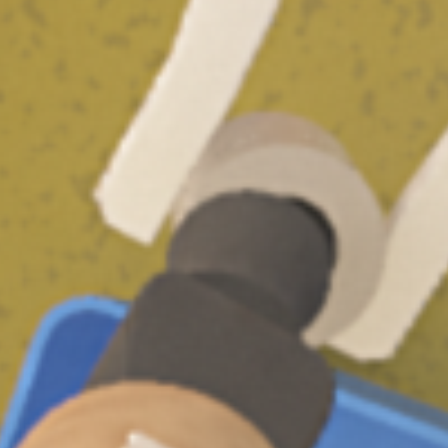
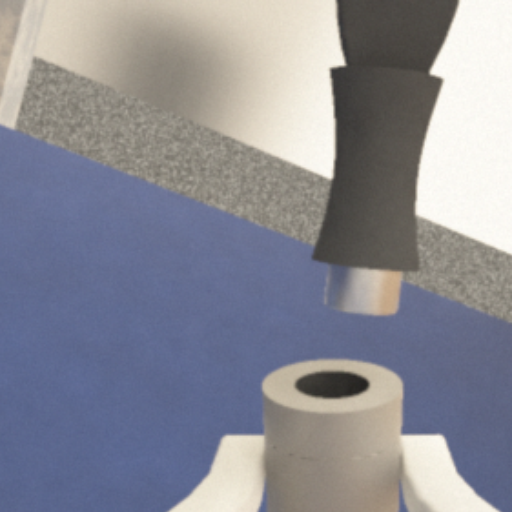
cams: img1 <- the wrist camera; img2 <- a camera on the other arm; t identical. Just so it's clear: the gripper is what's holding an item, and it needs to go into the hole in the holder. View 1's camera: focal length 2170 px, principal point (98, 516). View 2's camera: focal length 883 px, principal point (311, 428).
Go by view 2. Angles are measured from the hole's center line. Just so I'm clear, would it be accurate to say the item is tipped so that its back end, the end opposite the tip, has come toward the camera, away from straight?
No
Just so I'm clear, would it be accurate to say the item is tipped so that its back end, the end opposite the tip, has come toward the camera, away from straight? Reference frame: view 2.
No
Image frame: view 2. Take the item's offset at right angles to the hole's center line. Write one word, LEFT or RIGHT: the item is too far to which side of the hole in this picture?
RIGHT
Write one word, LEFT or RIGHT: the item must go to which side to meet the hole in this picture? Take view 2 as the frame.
LEFT
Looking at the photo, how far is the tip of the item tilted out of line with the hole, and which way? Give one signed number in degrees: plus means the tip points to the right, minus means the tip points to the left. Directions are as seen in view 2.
-6°
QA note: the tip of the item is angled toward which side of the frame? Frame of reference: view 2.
Left
